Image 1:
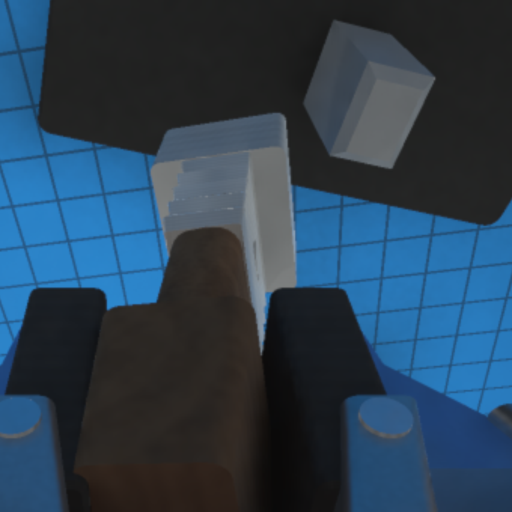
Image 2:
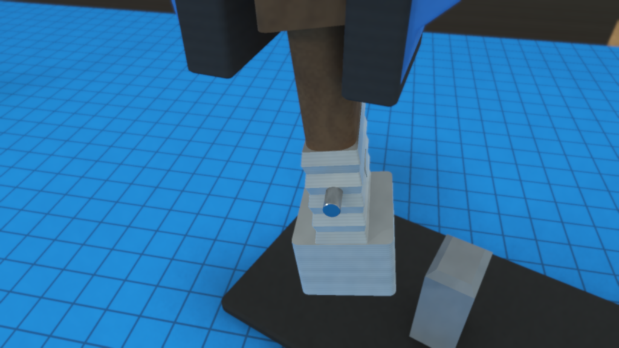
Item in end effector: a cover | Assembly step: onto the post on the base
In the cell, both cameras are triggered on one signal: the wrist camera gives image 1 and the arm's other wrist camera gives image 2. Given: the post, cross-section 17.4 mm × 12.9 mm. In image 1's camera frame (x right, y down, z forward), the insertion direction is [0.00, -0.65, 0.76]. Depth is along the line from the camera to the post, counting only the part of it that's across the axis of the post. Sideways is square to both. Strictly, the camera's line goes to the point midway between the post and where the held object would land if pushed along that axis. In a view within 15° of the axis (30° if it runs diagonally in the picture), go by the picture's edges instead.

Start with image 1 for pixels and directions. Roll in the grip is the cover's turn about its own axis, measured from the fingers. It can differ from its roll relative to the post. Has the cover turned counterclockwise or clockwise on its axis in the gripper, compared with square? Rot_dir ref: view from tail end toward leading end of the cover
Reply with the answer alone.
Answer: counterclockwise
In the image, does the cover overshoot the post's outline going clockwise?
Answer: No.
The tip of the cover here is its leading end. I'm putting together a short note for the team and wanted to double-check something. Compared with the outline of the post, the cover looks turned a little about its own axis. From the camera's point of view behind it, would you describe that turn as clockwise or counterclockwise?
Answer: Counterclockwise
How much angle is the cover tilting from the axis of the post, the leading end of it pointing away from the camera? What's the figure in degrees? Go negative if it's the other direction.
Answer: 6
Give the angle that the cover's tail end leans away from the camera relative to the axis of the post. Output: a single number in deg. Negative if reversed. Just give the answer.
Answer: -6
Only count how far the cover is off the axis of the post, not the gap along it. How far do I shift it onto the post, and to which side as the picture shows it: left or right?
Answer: 29.1 mm to the right
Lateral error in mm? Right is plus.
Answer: -29.1 mm
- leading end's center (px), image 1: (232, 190)
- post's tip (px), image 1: (383, 121)
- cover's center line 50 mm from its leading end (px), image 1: (207, 350)
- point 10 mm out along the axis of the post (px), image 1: (399, 143)
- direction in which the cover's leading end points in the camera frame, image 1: [0.16, -0.62, 0.77]
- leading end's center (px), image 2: (351, 254)
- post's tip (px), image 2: (461, 259)
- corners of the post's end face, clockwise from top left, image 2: (453, 236), (485, 249), (470, 284), (436, 269)
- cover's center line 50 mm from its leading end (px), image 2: (328, 67)
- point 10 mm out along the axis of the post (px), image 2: (470, 232)
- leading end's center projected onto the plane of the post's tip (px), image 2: (350, 264)
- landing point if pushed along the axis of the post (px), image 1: (230, 181)
